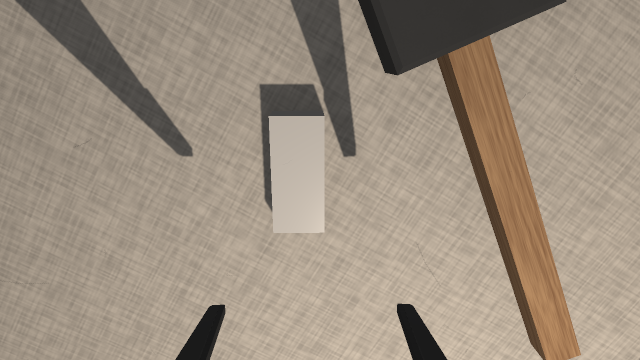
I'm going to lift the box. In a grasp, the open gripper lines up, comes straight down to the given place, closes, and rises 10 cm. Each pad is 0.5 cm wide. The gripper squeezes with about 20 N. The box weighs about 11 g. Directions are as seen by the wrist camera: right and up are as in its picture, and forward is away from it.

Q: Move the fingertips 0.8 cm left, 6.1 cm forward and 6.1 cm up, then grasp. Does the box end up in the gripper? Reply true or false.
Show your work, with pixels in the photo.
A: Open fingertips: (236, 170) and (363, 170)
Their height above the table: 0.7 cm
Way in: clear.
The fingers overlap it by 1.5 cm from their tips.
Width at the pads: 2.8 cm
Once gripped, the pads press on it head-on.
Weight: about 11 g
Center of mass: (298, 171), 0.1 cm horizontally from the middle of where it's gripped
The pads can hold that.
Answer: true
